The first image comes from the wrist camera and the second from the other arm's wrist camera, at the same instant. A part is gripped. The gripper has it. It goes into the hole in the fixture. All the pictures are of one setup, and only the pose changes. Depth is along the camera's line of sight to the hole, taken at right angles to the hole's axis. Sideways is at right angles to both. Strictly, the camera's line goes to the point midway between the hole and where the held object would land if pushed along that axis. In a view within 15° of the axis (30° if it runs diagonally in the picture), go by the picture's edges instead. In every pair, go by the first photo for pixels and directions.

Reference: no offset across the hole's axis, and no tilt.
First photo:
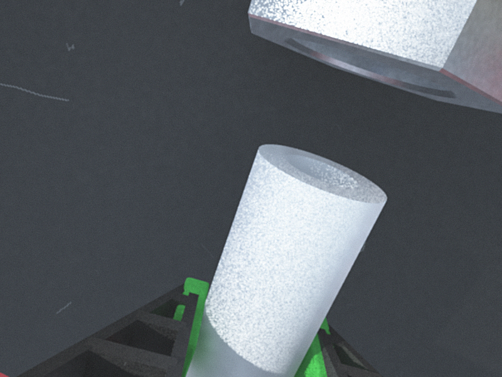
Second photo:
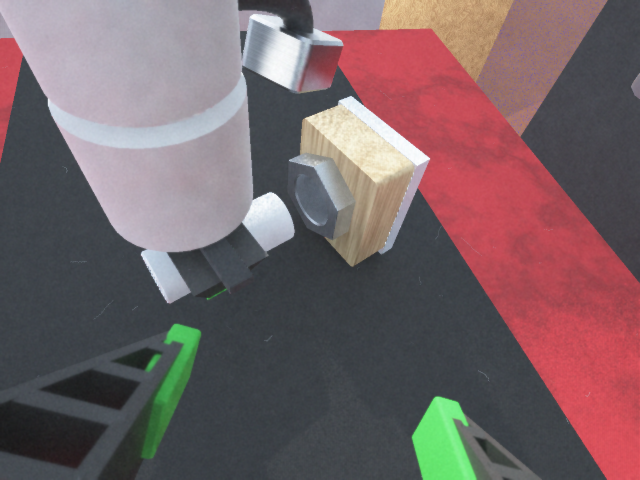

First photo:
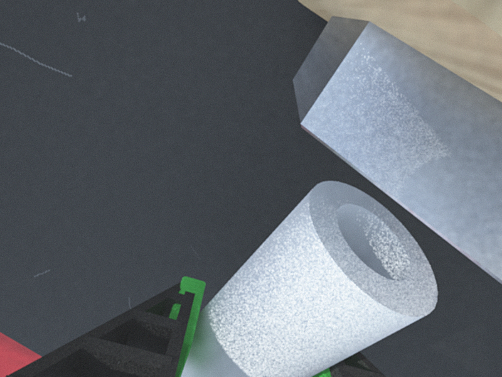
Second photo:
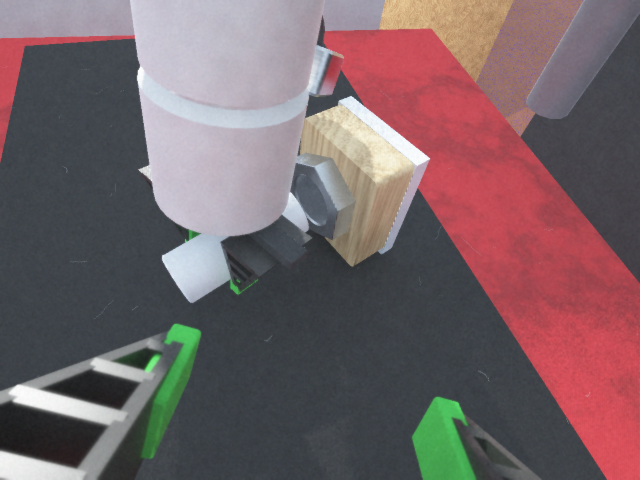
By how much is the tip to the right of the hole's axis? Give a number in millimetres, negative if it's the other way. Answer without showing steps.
3.7
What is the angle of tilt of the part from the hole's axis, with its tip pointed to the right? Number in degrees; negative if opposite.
5
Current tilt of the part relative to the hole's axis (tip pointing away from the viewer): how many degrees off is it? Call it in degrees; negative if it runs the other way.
-7
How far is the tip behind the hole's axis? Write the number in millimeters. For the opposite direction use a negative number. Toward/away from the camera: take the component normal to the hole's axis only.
-1.0
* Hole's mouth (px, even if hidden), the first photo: (411, 169)
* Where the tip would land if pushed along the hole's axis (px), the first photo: (428, 184)

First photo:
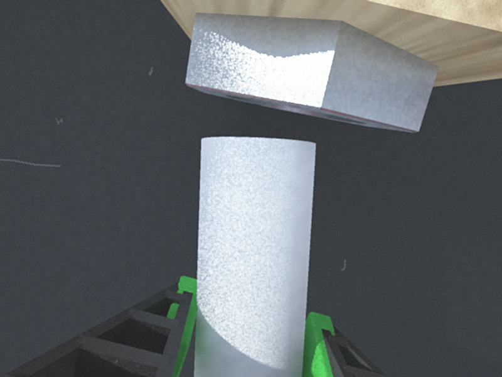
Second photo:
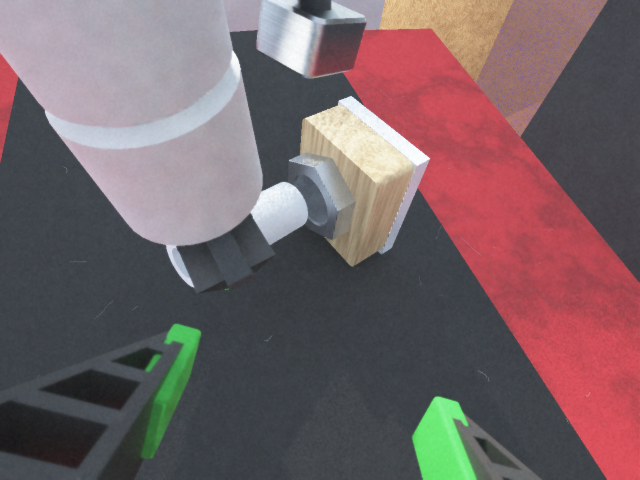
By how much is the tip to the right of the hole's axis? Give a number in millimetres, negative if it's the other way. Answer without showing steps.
-7.3
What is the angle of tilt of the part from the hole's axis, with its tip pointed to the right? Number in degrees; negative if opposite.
-9
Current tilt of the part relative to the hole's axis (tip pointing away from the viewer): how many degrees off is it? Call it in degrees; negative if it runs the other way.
8
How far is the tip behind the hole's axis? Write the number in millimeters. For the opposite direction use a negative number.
3.7
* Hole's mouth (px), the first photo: (294, 109)
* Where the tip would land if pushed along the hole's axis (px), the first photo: (266, 104)

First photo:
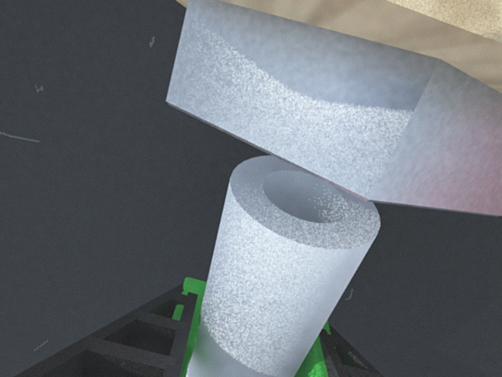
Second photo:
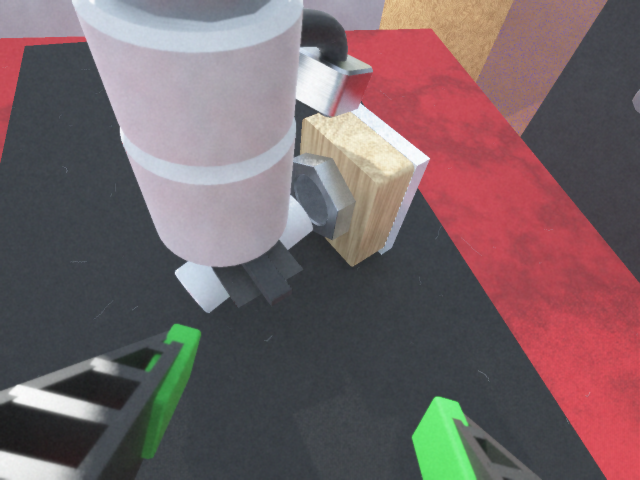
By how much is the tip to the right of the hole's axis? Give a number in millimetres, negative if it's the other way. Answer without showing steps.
0.8
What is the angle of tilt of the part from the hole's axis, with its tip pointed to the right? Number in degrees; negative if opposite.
-2
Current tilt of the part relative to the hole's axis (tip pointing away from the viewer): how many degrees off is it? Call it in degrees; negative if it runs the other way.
-13
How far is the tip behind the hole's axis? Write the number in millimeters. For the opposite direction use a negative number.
2.5
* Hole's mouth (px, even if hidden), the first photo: (322, 141)
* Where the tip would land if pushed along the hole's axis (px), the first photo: (327, 141)

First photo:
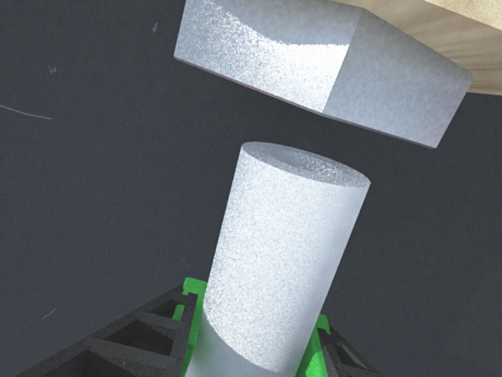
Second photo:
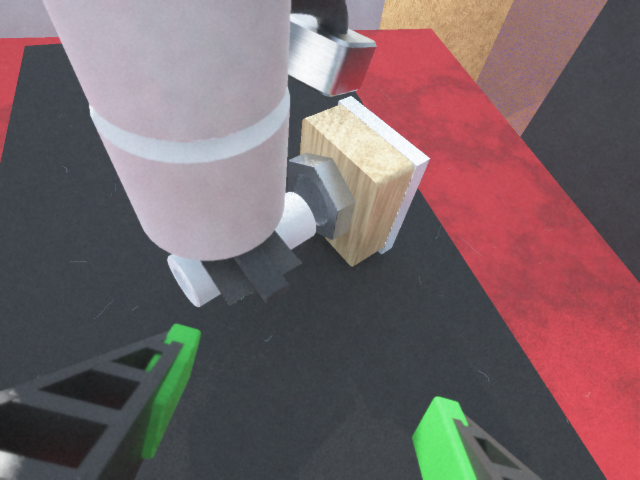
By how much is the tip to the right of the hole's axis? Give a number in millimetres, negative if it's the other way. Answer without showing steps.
6.2
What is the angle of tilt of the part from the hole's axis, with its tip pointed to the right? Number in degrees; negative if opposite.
-4
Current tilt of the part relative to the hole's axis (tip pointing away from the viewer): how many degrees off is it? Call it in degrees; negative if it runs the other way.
1
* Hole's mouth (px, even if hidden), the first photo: (299, 99)
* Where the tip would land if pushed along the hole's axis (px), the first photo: (326, 108)

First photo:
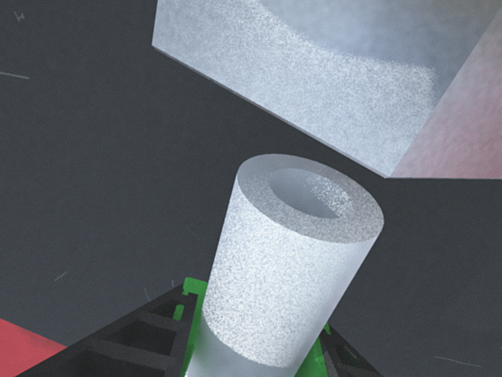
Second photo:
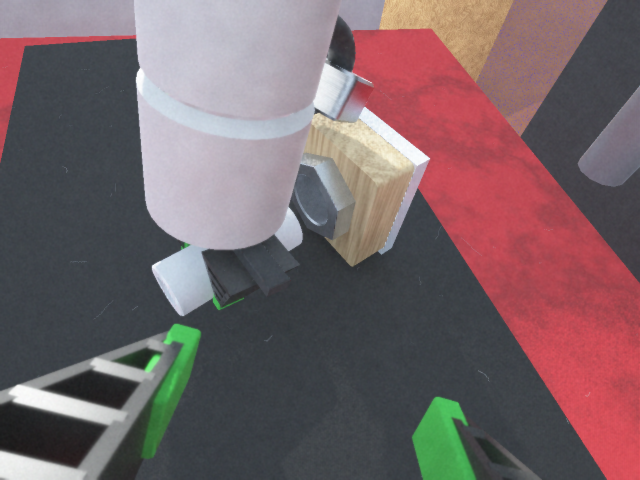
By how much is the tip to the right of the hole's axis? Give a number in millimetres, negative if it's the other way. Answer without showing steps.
3.8
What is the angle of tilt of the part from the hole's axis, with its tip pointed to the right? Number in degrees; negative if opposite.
-4
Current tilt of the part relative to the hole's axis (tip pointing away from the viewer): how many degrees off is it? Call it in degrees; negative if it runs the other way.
0
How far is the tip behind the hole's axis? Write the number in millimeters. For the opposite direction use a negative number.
4.3
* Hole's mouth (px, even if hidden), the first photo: (336, 86)
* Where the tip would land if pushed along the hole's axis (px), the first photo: (361, 91)
